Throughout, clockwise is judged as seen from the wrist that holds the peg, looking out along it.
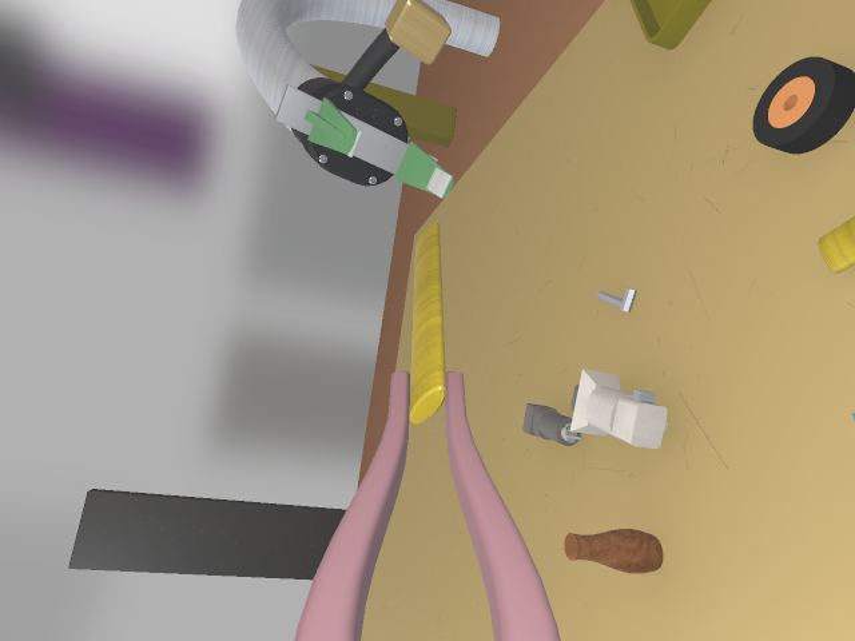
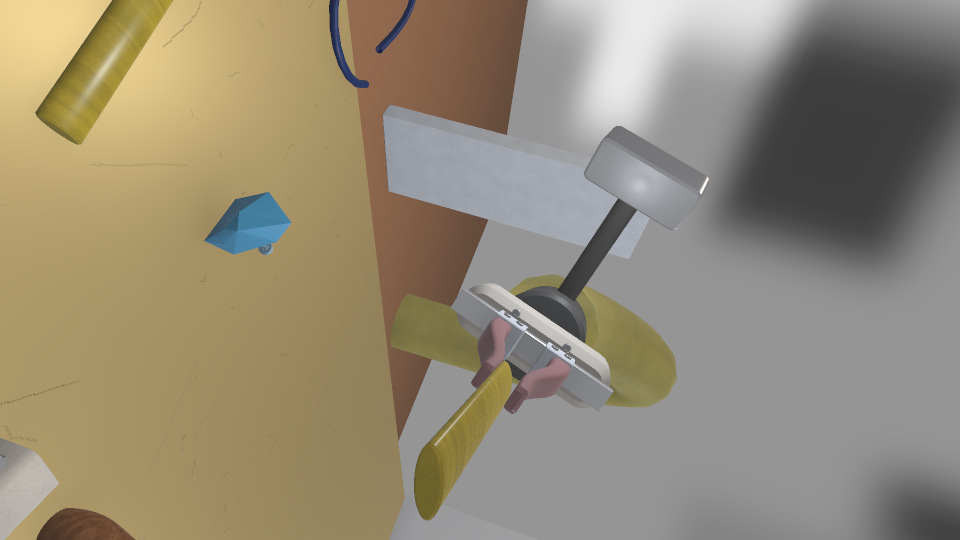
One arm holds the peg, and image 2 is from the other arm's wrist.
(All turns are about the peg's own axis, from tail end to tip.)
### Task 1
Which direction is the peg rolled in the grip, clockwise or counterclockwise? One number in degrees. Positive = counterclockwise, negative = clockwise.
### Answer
-30
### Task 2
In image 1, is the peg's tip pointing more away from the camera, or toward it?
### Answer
away
